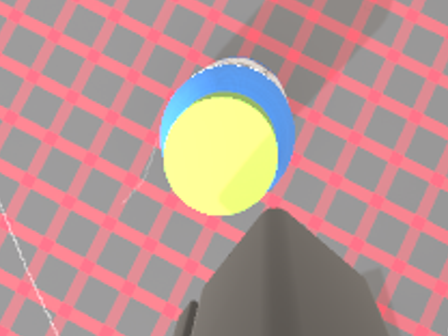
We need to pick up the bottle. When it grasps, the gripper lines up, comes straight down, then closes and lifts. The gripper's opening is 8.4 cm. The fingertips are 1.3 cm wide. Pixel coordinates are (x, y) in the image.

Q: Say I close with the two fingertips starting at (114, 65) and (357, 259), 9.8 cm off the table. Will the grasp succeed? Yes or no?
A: Yes
